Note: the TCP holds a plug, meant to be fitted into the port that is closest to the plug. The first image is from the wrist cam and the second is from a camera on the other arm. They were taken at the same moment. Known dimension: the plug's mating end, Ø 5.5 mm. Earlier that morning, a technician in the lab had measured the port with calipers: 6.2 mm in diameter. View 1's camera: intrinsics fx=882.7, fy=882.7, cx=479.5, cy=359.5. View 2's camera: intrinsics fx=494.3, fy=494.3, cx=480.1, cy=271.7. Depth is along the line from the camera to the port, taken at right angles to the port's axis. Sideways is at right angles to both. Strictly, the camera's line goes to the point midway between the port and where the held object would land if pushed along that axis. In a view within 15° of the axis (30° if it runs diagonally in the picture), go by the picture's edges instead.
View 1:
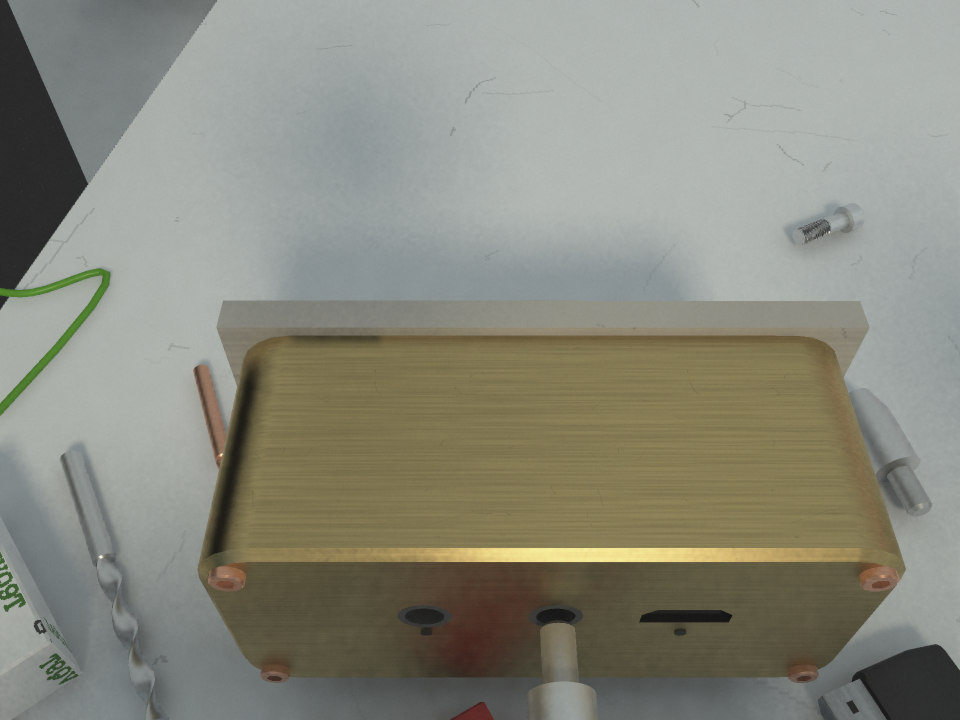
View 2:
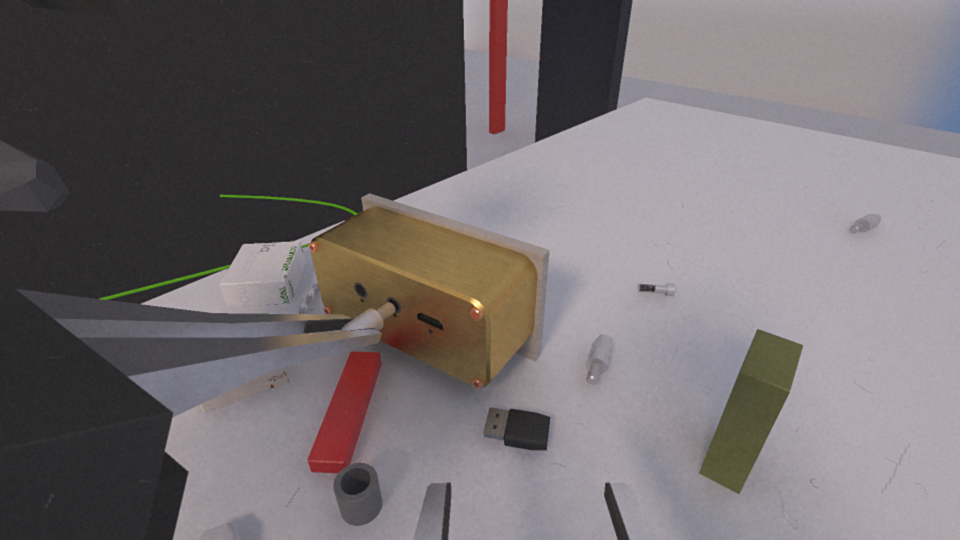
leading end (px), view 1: (557, 625)
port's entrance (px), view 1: (555, 616)
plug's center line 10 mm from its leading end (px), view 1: (561, 688)
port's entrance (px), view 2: (393, 304)
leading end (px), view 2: (391, 306)
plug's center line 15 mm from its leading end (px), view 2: (368, 323)
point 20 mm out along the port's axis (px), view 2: (362, 329)
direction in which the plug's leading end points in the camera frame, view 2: [0.55, -0.43, 0.72]
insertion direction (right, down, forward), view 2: [0.55, -0.47, 0.69]
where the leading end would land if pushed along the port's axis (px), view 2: (394, 305)
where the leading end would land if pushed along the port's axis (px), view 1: (556, 616)
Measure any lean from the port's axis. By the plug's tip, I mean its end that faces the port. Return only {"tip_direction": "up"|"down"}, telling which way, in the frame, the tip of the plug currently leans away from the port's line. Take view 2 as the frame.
{"tip_direction": "down"}
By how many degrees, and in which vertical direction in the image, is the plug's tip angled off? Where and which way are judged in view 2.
2° down
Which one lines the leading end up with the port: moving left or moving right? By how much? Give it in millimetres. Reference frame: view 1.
left, 0.2 mm
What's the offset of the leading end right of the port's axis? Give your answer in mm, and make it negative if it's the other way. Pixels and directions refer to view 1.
0.2
